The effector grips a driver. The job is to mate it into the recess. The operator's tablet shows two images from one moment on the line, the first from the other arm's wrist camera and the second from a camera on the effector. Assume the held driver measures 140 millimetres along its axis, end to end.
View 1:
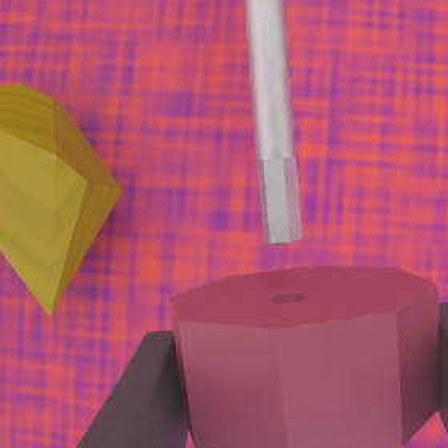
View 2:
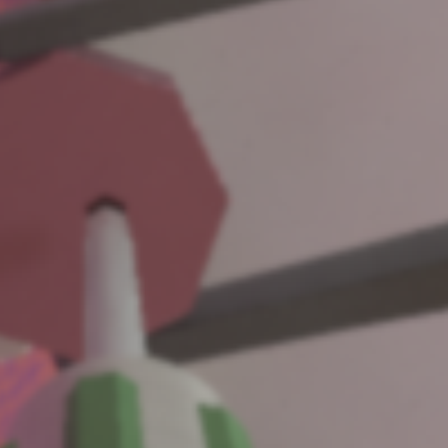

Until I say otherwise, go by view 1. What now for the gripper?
It's lined up and straight, so push it straight in.
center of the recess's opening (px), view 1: [288, 298]
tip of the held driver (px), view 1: [283, 242]
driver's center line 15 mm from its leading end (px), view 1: [272, 115]
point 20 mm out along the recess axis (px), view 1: [274, 131]
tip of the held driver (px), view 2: [107, 228]
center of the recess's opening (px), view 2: [106, 216]
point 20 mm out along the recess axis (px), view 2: [108, 253]
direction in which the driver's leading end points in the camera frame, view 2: [-0.06, -0.18, 0.98]
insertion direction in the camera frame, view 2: [-0.06, -0.18, 0.98]
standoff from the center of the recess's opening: 6.9 mm
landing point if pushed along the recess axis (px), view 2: [106, 216]
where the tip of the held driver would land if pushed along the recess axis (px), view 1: [288, 298]
